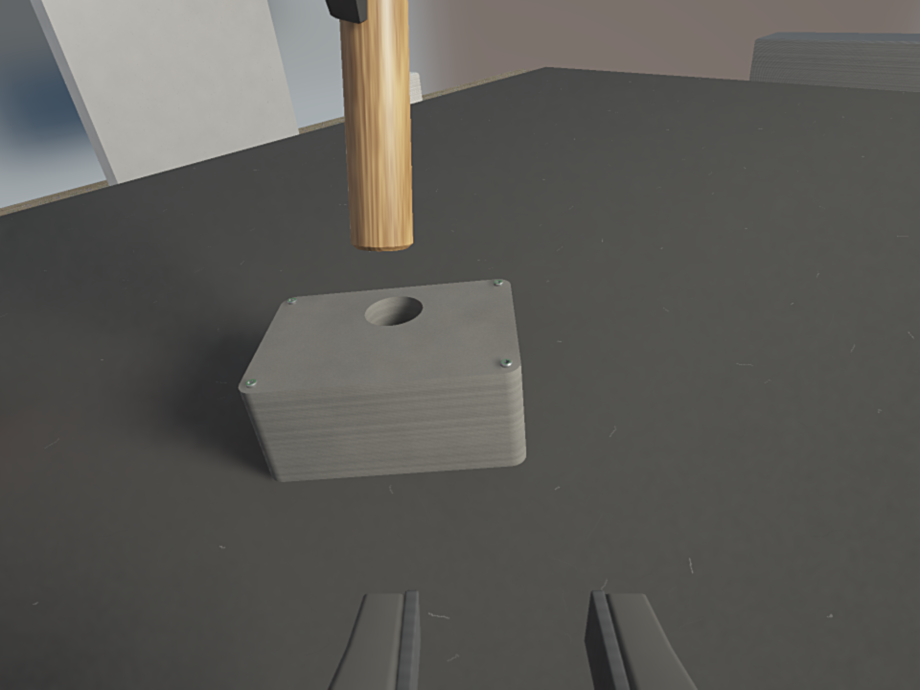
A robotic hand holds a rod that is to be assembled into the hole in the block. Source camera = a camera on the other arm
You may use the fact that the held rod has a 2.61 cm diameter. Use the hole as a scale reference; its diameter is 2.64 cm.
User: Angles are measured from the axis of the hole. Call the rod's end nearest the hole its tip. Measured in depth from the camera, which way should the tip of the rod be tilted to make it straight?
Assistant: Away from the camera
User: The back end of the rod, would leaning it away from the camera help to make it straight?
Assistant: No
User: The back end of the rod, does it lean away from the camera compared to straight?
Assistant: Yes
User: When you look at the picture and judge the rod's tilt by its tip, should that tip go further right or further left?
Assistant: The tip should go further right.
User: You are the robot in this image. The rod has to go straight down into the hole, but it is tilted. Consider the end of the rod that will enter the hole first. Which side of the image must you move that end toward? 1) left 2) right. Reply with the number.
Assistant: 2
